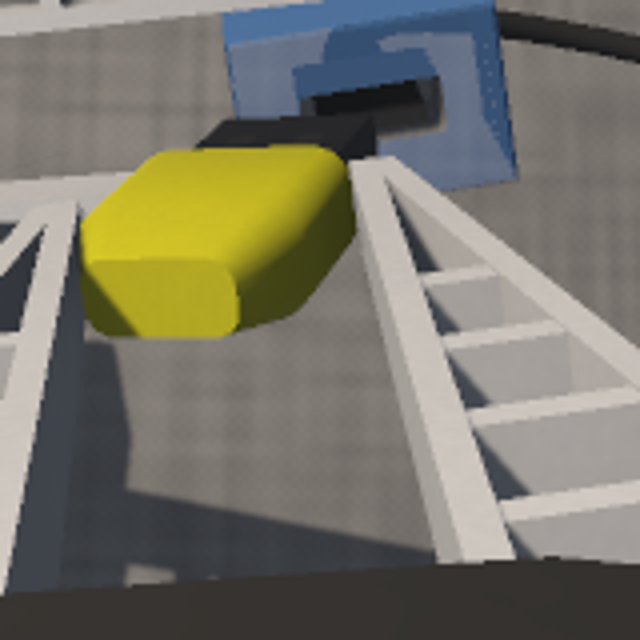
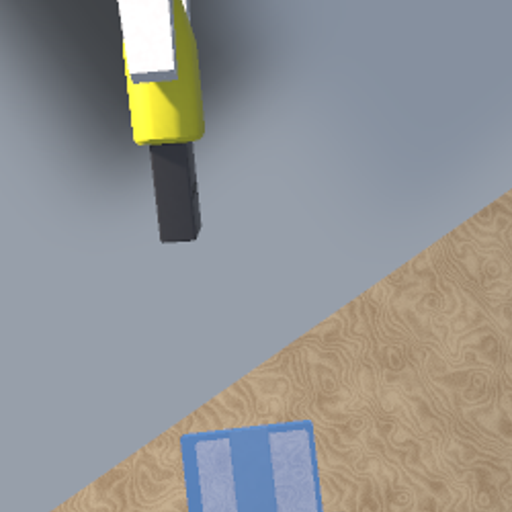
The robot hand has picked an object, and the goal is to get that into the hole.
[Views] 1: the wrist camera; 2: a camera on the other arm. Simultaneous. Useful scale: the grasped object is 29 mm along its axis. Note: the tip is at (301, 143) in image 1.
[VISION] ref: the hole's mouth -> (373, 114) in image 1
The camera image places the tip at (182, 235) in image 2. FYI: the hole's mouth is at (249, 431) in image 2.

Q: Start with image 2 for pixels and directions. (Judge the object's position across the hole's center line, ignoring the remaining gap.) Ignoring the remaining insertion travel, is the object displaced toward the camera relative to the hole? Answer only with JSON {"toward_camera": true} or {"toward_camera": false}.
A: {"toward_camera": true}
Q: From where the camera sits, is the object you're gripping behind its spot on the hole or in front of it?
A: In front
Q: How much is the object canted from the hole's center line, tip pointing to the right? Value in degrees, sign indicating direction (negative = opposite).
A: -1
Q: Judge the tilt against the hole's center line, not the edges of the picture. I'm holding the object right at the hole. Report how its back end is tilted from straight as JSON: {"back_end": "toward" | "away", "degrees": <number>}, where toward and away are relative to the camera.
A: {"back_end": "toward", "degrees": 21}
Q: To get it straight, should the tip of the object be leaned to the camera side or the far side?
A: Lean it 21° to the camera side.
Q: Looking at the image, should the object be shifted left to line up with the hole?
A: No
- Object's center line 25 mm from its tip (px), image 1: (183, 271)
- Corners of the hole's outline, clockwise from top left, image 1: (298, 98), (440, 75), (448, 130), (306, 153)
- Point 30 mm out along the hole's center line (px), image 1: (408, 214)
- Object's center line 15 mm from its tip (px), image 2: (168, 115)
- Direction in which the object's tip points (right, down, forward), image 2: [0.07, 0.95, 0.31]
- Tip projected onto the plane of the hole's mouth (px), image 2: (204, 433)
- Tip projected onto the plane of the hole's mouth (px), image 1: (285, 66)
